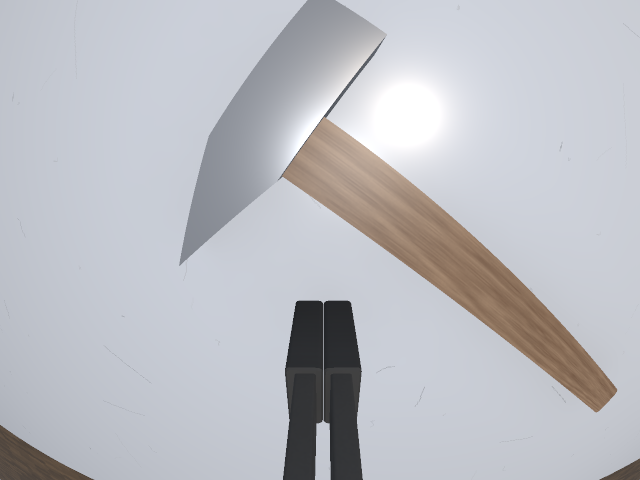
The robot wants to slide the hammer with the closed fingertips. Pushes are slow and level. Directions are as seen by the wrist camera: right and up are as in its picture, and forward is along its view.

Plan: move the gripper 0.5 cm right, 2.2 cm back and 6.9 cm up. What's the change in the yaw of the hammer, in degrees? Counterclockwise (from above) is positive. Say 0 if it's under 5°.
34
